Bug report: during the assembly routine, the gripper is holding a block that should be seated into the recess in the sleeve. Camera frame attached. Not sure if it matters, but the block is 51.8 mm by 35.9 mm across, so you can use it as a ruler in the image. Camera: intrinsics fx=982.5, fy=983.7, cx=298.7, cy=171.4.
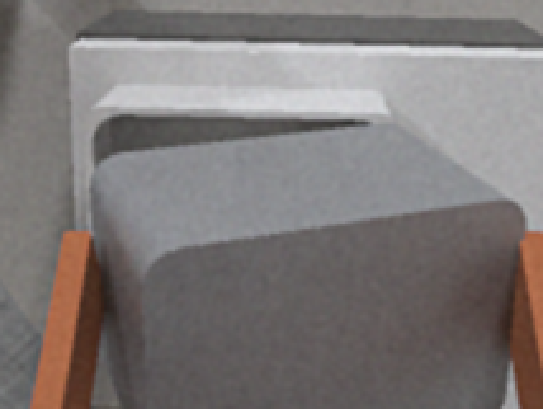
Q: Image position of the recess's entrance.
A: (239, 216)
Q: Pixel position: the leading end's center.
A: (260, 245)
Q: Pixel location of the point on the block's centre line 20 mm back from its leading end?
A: (308, 305)
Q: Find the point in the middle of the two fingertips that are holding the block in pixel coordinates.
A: (304, 258)
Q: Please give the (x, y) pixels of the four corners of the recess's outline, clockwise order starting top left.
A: (91, 113), (389, 120), (379, 313), (98, 307)
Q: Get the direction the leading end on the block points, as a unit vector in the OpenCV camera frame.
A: [-0.37, -0.35, 0.86]
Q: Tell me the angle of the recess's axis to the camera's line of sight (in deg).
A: 18
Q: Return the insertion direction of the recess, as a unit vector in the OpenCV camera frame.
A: [0.00, -0.27, 0.96]
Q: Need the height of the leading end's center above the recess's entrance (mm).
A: 26.0
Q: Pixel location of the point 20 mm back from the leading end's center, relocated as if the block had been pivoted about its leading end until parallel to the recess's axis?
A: (254, 294)
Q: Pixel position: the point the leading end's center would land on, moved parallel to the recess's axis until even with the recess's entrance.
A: (265, 196)
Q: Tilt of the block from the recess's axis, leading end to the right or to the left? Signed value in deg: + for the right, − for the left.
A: -23
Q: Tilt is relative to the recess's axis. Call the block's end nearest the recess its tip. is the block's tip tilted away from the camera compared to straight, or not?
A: no
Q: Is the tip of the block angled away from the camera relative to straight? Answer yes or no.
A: no
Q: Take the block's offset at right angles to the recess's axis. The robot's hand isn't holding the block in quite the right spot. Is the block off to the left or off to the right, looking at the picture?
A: It's off to the right.
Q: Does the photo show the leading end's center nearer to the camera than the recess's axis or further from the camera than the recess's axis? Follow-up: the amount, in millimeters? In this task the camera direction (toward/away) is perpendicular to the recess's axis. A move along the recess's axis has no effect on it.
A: 4.4 mm nearer
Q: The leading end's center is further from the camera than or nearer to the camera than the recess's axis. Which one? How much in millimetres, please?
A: 4.4 mm nearer
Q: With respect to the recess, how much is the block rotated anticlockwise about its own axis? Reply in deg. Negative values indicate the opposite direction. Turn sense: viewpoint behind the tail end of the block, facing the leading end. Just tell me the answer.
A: 1
